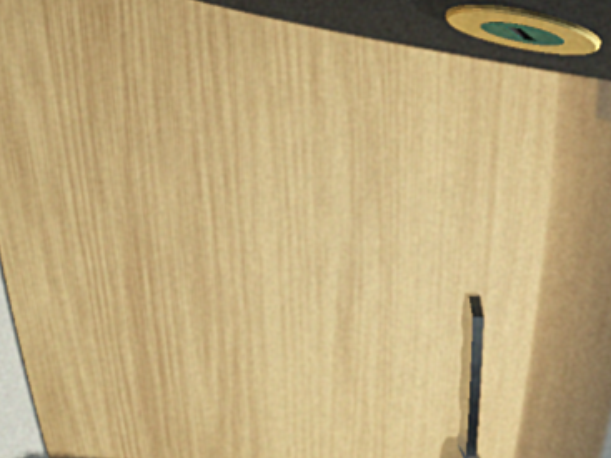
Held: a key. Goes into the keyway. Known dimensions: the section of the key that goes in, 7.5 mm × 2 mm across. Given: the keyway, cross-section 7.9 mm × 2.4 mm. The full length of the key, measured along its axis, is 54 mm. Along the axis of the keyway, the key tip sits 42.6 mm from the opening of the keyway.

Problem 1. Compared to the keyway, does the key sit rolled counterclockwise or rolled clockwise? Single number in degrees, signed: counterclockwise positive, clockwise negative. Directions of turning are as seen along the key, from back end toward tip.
-40
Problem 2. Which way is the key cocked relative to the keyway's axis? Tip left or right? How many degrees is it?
left, 10 degrees
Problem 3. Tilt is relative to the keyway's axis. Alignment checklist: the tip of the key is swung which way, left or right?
left
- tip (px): [472, 293]
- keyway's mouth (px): [522, 34]
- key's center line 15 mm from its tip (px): [469, 383]
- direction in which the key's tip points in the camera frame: [-0.04, -0.94, -0.33]
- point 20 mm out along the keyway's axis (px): [502, 155]
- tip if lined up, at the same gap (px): [476, 293]
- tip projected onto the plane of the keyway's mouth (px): [519, 31]
